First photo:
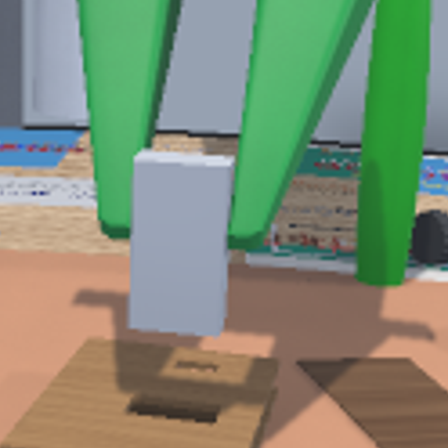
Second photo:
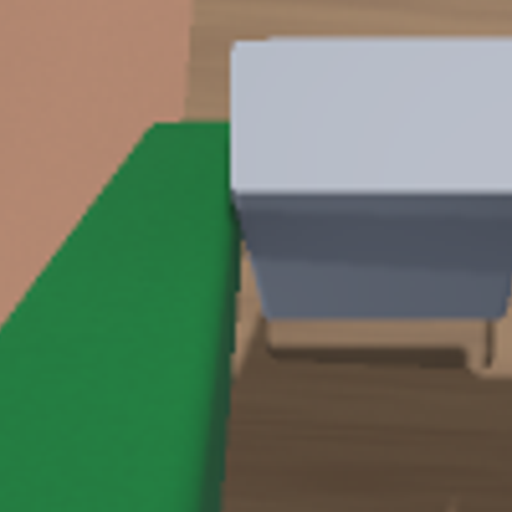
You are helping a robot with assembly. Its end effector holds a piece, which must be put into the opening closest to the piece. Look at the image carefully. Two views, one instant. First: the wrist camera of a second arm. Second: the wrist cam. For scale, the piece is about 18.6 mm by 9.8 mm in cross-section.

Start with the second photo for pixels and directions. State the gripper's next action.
Twist the piece 3° clockwise, as seen from its upper end. Then push it straight in.
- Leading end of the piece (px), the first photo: (176, 324)
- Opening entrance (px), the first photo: (173, 409)
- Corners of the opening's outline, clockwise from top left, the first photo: (134, 394), (222, 405), (214, 424), (122, 412)
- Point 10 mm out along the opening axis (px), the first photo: (175, 364)
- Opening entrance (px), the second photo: (382, 305)
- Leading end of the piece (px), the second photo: (384, 258)
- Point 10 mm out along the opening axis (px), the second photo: (382, 280)
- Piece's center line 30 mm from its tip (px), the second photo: (383, 138)
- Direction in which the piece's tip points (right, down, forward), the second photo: [0.04, 0.23, 0.97]
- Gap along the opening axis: 1.85 cm
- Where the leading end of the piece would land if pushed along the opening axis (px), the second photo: (384, 306)
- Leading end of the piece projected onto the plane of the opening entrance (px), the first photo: (172, 408)
